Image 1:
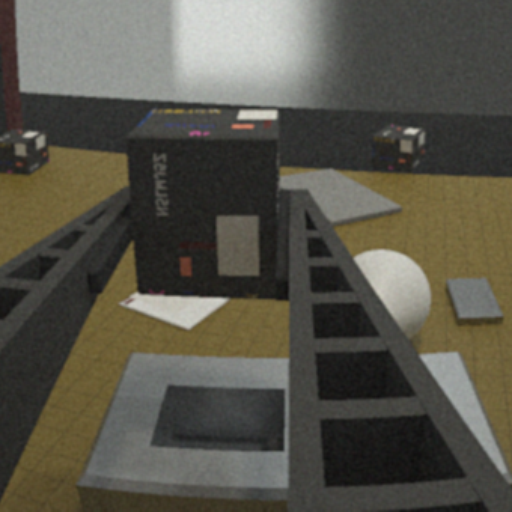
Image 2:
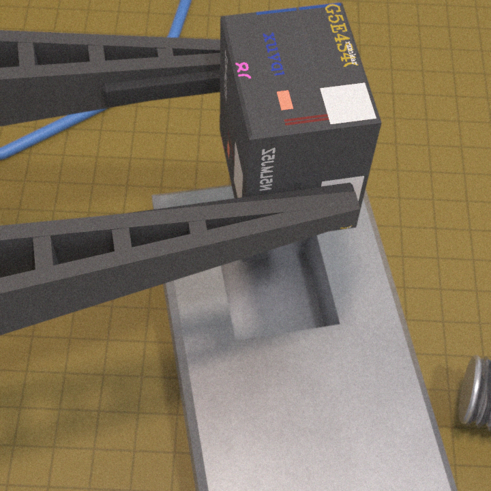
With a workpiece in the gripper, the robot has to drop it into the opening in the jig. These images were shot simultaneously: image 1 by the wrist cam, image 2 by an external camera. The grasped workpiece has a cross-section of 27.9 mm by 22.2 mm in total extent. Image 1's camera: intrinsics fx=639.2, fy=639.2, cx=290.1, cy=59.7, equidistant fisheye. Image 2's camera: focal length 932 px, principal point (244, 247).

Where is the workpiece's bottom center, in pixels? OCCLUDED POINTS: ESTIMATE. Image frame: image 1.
(213, 274)

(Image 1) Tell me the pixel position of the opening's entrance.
(221, 417)

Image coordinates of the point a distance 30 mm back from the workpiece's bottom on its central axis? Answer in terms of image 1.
(208, 138)

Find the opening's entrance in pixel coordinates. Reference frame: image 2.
(275, 275)

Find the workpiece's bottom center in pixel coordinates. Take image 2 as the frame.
(285, 179)

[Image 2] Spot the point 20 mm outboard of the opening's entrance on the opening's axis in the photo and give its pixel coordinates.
(280, 231)

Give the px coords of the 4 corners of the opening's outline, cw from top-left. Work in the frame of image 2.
(213, 229), (311, 216), (340, 324), (235, 340)

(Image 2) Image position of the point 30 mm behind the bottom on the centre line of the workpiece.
(296, 79)

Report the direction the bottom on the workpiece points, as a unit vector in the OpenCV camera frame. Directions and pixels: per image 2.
[-0.03, 0.52, 0.86]

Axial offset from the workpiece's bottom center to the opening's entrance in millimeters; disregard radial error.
39.9 mm

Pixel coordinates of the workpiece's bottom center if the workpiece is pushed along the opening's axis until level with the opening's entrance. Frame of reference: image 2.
(274, 276)

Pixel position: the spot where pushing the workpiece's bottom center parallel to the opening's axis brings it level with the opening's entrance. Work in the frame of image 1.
(221, 417)

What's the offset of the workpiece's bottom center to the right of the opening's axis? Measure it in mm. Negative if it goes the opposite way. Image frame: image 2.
-0.1

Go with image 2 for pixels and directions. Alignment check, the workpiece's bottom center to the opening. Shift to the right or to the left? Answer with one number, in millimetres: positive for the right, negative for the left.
0.1

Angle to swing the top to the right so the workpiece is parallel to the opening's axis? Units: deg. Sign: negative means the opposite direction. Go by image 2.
0.0

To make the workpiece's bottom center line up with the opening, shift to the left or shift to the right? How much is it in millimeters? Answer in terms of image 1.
Left, 0.1 mm
